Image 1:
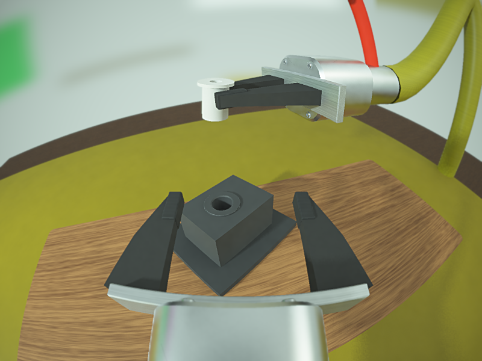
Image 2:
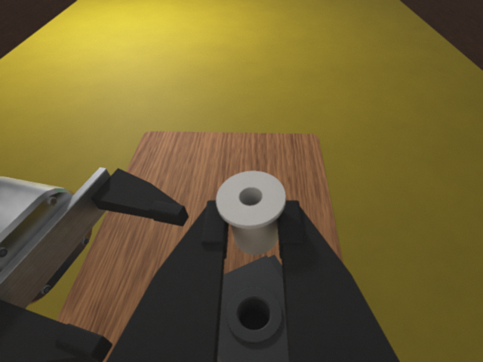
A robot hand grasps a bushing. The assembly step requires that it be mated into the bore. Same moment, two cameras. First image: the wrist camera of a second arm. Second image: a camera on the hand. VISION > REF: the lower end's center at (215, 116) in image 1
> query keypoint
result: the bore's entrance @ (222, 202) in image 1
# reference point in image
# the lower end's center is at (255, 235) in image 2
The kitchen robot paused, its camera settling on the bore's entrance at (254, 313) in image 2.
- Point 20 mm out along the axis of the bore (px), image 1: (219, 184)
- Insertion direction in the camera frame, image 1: [0.05, 0.82, 0.57]
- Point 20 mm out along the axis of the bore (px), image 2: (254, 297)
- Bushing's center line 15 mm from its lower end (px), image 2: (253, 214)
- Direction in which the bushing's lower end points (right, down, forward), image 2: [0.08, 0.66, 0.75]
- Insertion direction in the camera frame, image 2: [0.00, 0.72, 0.69]
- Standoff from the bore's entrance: 79.1 mm
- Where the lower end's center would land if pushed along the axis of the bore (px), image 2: (255, 317)
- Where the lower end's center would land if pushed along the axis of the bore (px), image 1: (224, 201)
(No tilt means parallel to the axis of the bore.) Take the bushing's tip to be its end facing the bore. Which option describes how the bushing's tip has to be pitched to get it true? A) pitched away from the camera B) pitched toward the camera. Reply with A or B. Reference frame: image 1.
B
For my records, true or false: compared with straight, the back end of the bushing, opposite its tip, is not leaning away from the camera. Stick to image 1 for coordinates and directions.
True
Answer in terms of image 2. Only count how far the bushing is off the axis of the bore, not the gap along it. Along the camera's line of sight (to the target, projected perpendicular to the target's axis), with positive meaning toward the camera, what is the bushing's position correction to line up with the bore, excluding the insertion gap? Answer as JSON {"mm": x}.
{"mm": -2.4}
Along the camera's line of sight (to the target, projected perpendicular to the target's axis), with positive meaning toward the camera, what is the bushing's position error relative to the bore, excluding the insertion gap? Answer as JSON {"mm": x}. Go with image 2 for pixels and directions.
{"mm": 2.4}
